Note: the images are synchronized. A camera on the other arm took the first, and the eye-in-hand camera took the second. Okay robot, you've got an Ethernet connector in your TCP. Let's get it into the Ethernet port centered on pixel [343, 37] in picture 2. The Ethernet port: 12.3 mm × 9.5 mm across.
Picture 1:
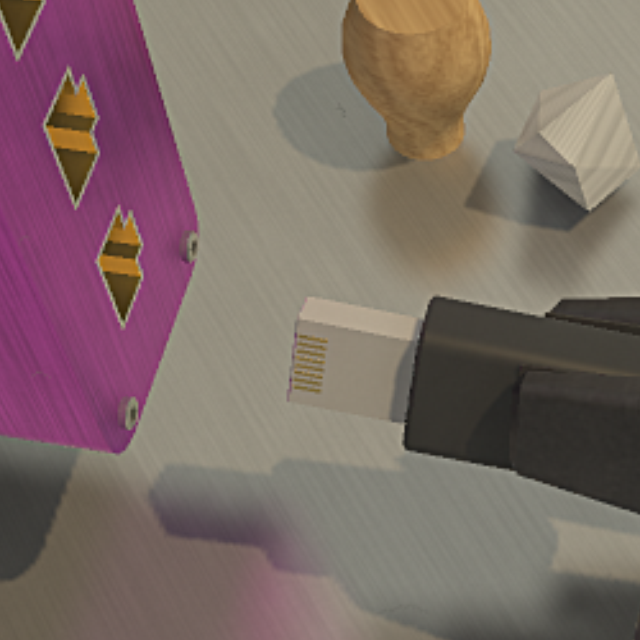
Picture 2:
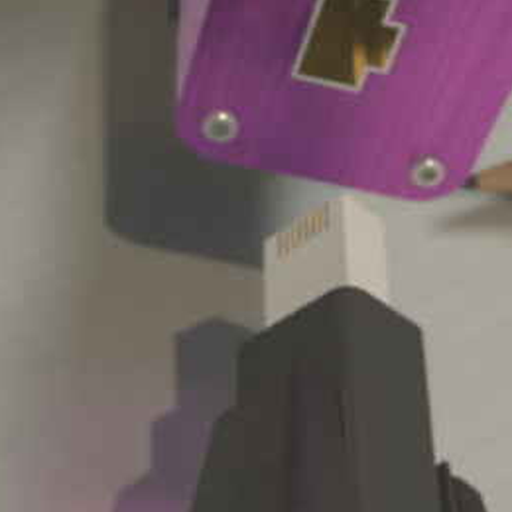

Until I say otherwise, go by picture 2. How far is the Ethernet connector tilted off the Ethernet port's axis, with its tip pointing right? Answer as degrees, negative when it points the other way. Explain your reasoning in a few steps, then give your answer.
Tip at (322, 229)
10 mm back along its center line: (326, 301)
If it were straight, that would be at (326, 292)
The difference has a component of 1.2 px left
At about 9.41 px/mm, that's 1.2 / 9.41 = 0.1 mm
Its back end leans asin(0.1 / 10) = 1° that way, so its tip points right
Final answer: 1
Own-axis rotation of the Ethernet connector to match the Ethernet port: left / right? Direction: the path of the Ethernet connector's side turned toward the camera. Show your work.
Across its tip, its midline runs from (284, 253) to (362, 204)
Matched to the Ethernet port, that would run from (306, 261) to (339, 195)
So it's rolled about 30° right
Final answer: Left
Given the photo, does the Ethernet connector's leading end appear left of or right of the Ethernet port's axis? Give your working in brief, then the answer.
Tip at (322, 229), Ethernet port at (343, 37)
Gap along the axis ≈ 19.4 mm
Pushed straight in, it lands at (315, 121)
Its miss has a component of 33.6 px left
Scale that way ≈ 8.6 px/mm
Offset = 33.6 / 8.6 = 3.9 mm
Final answer: Left
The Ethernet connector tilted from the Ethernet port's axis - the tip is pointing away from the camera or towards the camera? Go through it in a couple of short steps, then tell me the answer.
If it were straight, the Ethernet connector would be seen about 42° from end-on
It's seen about 50° from end-on
Its back end leans 50 - 42 = 8° away from the camera, so its tip points towards the camera
Final answer: Towards
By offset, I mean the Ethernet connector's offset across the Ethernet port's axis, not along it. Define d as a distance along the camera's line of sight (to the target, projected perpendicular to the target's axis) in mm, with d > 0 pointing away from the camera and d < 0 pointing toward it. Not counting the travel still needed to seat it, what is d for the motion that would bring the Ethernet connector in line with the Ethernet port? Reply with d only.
-11.4
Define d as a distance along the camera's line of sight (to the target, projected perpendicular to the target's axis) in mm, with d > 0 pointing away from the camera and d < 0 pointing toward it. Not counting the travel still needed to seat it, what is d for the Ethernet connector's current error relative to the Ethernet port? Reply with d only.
11.4
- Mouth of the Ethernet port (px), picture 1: (120, 269)
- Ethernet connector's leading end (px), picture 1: (296, 348)
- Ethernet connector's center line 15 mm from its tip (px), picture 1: (416, 372)
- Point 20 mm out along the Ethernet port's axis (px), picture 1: (285, 294)
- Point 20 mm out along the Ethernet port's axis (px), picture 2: (353, 147)
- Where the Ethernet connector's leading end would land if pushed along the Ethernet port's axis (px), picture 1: (144, 325)
